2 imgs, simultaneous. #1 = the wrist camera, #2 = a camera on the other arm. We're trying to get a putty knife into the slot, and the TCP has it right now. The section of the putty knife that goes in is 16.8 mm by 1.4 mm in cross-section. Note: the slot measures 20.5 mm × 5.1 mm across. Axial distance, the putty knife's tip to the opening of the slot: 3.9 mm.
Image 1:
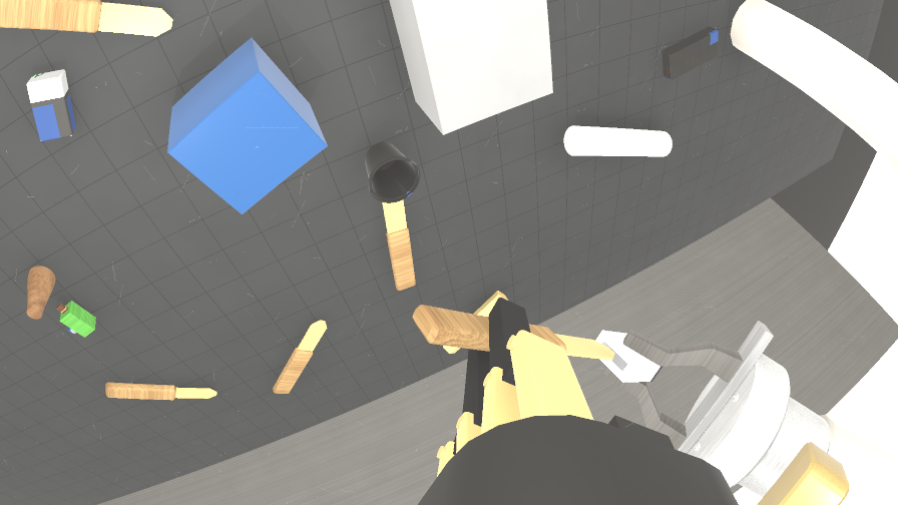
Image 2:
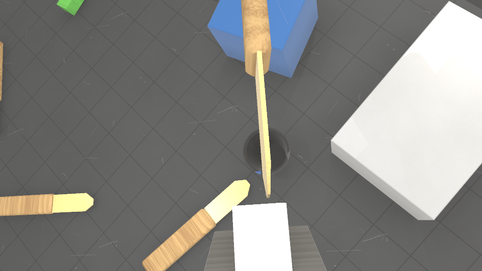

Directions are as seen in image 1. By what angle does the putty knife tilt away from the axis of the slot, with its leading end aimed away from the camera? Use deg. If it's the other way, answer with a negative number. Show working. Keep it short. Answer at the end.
If it were straight, the putty knife would be seen about 34° from end-on
It's seen about 37° from end-on
Its back end leans 37 - 34 = 3° further from the camera, so its leading end points nearer to the camera
Final answer: -3
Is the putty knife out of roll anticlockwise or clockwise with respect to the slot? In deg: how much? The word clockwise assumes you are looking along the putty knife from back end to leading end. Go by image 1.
Anticlockwise, 3°
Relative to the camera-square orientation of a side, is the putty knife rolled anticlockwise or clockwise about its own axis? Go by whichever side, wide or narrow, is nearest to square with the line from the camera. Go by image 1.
Clockwise
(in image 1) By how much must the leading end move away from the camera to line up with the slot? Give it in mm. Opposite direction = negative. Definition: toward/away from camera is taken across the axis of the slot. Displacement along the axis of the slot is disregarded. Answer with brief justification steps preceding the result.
Image 1: leading end at (611, 350), slot at (613, 355)
Image 2: leading end at (268, 196), slot at (259, 210)
Let g be the gap along the axis, d the offset away from image 1's camera, and s the offset downward in image 1
s ≈ -2.5 mm
In image 1 it looks 0.9 mm out along the axis: 0.56 g + 0.83 d + 0.01 s = 0.9
In image 2 it looks 3.9 mm out along the axis: 0.99 g - 0.09 d + 0.06 s = 3.9
Solving: g = 3.9 mm, d = -1.6 mm
Final answer: 1.6
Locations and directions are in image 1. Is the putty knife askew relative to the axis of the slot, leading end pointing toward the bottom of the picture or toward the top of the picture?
Down
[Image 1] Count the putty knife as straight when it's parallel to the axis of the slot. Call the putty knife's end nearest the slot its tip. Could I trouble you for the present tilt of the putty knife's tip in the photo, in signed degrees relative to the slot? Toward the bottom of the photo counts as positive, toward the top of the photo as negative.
+2°
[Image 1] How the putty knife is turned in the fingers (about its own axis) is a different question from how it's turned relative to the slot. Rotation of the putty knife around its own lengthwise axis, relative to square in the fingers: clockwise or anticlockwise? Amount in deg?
Anticlockwise, 4°
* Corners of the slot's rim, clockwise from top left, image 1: (603, 340), (627, 363), (622, 371), (598, 348)
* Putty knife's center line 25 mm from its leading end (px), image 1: (581, 346)
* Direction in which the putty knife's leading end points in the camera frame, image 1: [0.82, 0.22, 0.53]
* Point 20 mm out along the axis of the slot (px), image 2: (254, 143)
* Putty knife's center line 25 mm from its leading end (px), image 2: (262, 116)
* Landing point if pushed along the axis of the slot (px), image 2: (269, 209)
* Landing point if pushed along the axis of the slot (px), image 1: (615, 351)
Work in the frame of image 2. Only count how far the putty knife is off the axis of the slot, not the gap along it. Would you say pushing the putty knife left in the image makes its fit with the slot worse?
No
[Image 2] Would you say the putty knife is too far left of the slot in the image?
No
